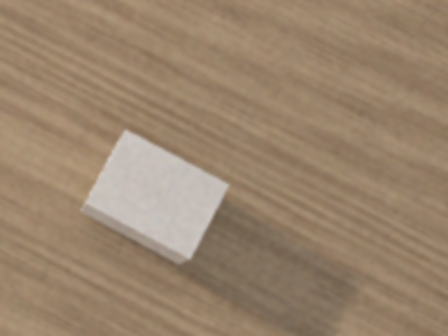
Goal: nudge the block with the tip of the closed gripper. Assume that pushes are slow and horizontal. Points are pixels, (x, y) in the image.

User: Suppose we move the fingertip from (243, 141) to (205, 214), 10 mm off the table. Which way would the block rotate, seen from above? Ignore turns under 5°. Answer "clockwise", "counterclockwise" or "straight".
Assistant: clockwise
